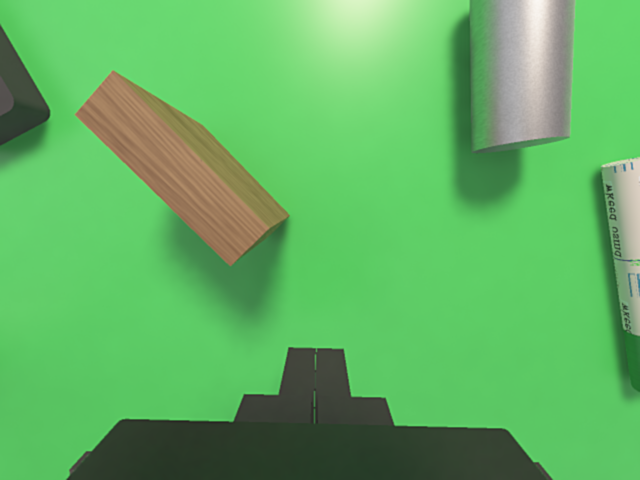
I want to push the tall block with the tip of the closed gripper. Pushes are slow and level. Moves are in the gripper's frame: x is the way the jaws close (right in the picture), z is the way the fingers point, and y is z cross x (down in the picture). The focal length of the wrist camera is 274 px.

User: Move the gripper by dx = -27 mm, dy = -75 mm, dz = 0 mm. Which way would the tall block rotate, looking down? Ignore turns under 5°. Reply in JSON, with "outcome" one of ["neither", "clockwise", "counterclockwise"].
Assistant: {"outcome": "counterclockwise"}

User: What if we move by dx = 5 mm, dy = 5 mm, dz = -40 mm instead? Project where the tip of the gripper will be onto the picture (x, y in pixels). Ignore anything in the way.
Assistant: [327, 461]
